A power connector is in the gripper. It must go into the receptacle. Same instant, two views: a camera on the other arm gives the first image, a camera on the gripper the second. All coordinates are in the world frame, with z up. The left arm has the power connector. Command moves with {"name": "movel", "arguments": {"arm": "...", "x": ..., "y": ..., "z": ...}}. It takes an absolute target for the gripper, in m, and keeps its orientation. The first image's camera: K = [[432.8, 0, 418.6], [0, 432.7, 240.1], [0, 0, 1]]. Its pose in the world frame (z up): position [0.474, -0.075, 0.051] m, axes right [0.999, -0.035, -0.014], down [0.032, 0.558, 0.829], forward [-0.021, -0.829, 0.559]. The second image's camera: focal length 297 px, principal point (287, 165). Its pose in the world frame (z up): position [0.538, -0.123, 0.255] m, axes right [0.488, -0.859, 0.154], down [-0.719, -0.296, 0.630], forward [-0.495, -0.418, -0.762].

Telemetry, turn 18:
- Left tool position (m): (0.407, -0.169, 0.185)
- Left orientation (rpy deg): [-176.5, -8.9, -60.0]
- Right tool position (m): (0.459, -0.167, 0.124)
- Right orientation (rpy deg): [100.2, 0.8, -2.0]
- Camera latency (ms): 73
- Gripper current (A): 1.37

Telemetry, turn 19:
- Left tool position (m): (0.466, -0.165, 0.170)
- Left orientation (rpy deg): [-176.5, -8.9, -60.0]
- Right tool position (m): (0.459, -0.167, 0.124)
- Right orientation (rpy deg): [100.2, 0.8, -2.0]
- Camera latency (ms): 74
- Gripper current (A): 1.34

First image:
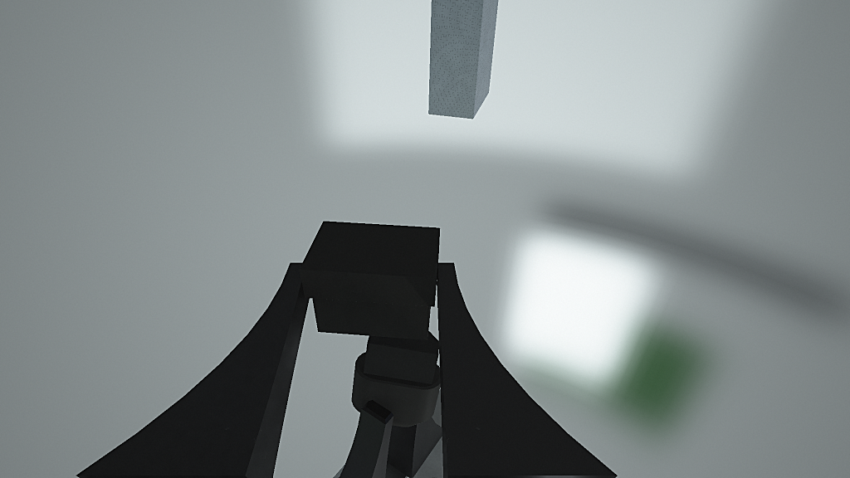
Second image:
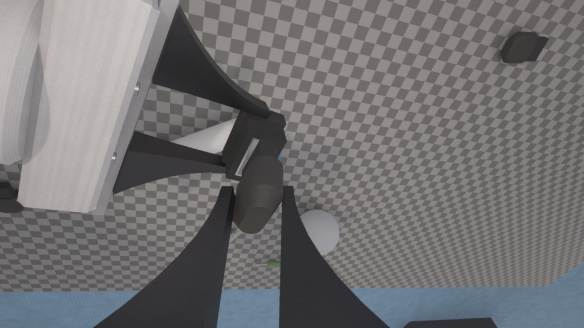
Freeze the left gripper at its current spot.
{"name": "movel", "arguments": {"arm": "left", "x": 0.466, "y": -0.165, "z": 0.170}}
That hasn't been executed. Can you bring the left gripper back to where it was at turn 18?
{"name": "movel", "arguments": {"arm": "left", "x": 0.407, "y": -0.169, "z": 0.185}}
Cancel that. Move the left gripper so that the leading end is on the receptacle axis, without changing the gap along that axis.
{"name": "movel", "arguments": {"arm": "left", "x": 0.458, "y": -0.167, "z": 0.170}}
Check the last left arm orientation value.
[-176.5, -8.9, -60.0]
